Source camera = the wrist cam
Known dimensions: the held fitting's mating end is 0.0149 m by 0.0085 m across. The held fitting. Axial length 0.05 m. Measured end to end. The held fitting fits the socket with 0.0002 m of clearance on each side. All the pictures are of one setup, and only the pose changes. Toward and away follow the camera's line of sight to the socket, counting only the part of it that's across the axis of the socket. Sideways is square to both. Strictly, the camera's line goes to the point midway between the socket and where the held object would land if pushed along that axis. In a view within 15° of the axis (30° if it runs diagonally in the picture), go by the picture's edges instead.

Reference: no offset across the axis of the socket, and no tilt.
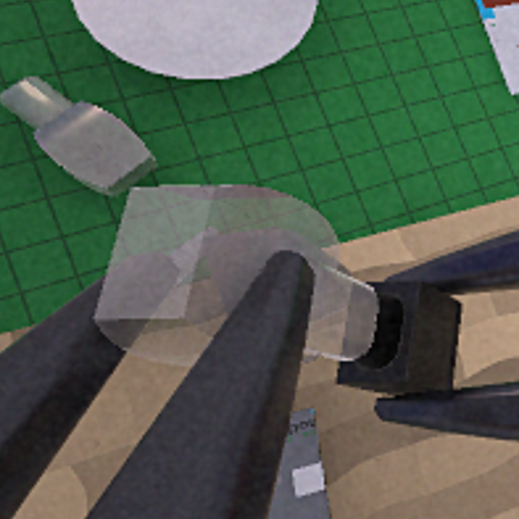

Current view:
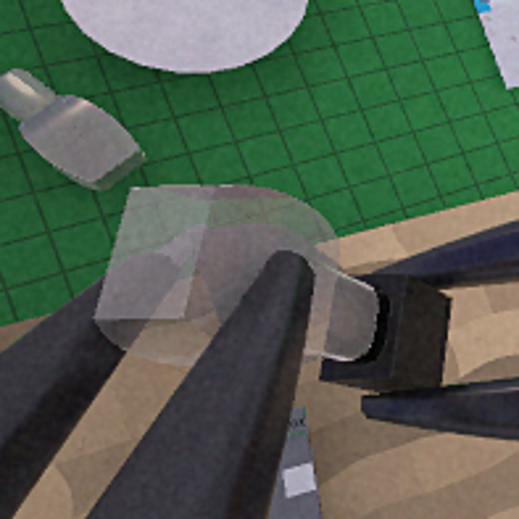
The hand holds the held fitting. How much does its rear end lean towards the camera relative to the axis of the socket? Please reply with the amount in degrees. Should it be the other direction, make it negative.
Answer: 0

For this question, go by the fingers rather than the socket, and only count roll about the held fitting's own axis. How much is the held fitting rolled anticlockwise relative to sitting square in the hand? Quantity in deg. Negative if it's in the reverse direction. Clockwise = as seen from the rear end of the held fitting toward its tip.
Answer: 0

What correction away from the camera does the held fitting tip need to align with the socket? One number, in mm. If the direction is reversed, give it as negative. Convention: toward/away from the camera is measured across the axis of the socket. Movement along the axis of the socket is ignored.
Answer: 0.0
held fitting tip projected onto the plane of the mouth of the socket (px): x=363, y=325

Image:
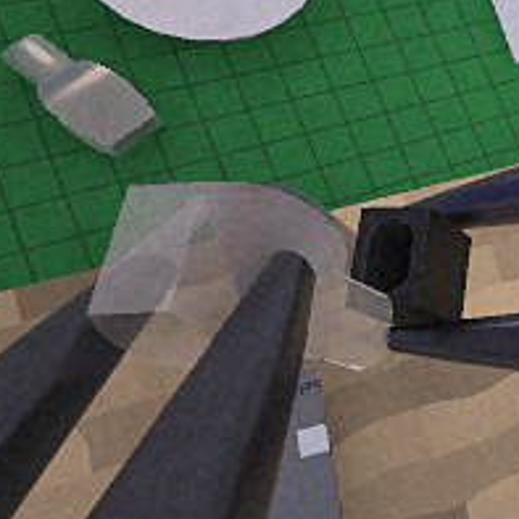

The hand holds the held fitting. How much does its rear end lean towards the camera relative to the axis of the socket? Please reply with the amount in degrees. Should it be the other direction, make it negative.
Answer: -6

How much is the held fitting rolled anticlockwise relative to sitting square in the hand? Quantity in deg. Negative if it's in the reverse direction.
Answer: 0

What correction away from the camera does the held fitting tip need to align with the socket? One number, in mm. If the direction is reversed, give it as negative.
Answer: +6.5
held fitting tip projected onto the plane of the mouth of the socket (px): x=375, y=333

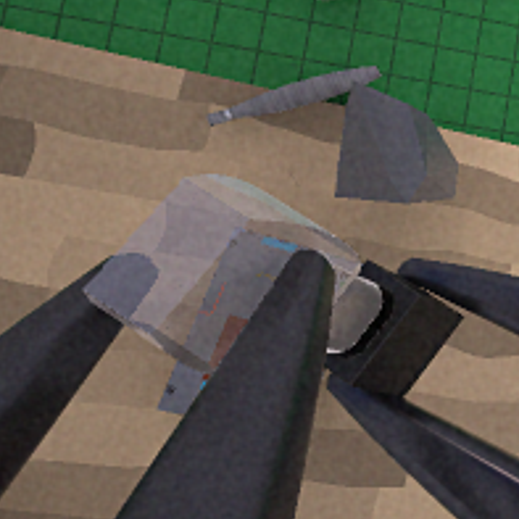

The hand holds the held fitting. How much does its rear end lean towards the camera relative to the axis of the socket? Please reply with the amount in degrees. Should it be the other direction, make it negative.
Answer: +3

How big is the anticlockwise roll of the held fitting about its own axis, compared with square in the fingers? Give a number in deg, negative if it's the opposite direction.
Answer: -32

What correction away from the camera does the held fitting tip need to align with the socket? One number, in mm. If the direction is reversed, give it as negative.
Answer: +0.1
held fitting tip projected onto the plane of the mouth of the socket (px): x=358, y=320

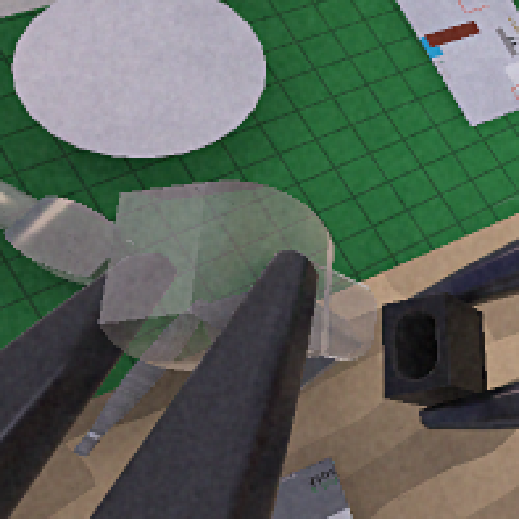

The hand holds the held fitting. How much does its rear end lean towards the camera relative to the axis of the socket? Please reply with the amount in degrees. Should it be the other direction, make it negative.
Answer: 0

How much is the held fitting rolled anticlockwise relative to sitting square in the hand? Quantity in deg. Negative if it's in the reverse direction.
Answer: +7

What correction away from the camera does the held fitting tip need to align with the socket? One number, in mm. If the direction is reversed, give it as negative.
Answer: -2.4
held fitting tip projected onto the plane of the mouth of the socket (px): x=404, y=340

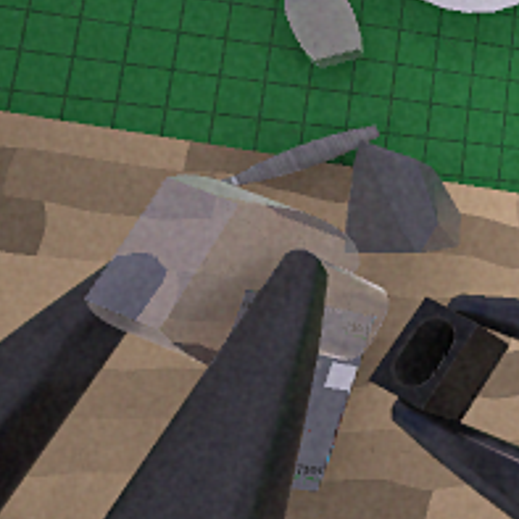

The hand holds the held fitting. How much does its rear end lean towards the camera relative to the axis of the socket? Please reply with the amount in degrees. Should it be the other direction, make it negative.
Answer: 0

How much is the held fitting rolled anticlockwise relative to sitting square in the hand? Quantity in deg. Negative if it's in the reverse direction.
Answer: -21

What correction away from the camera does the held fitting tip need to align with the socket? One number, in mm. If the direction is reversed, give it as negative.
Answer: -3.8
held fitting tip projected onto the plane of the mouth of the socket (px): x=408, y=345

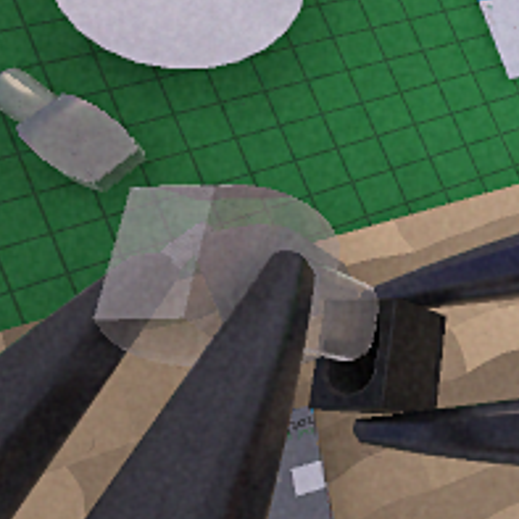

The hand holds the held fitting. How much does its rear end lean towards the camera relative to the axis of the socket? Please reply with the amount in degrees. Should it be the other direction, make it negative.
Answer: +1

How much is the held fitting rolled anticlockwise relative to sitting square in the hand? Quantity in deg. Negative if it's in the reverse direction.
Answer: 0

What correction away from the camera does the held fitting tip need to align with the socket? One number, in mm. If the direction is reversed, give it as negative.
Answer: -1.2
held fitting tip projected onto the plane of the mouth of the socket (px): x=356, y=322
